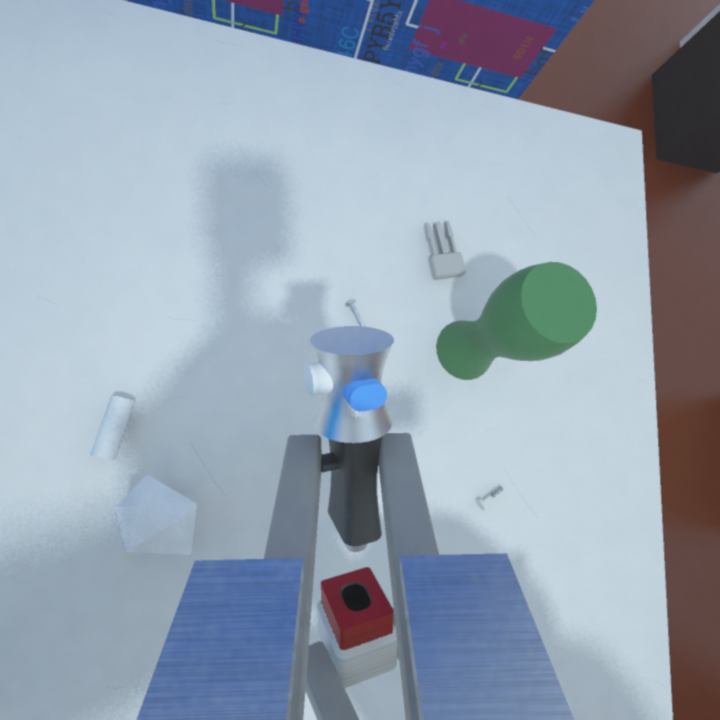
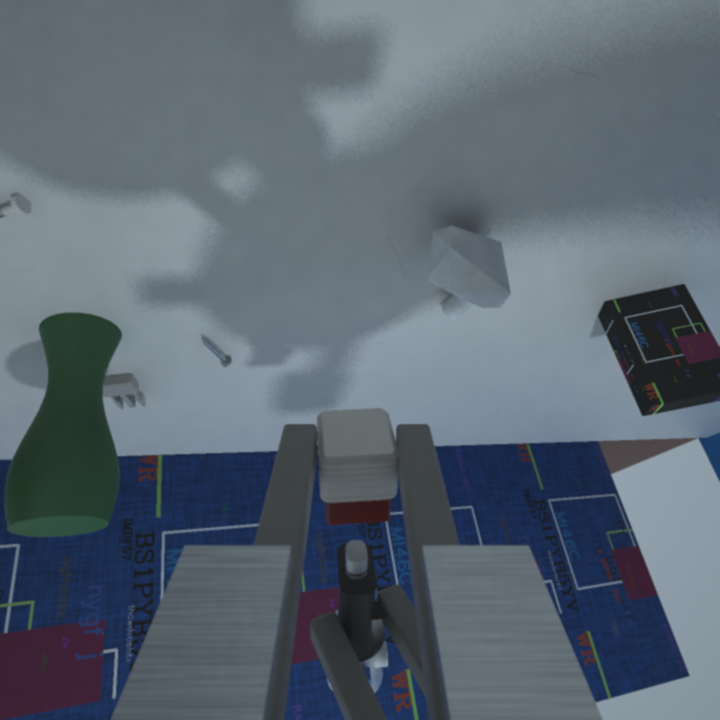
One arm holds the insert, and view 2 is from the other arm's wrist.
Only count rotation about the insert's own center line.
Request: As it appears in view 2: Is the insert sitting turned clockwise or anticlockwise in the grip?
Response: clockwise

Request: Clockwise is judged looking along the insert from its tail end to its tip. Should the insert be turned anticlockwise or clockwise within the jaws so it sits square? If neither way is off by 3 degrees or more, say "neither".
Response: clockwise

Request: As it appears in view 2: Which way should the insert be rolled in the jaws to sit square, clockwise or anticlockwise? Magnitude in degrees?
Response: anticlockwise, 20 degrees
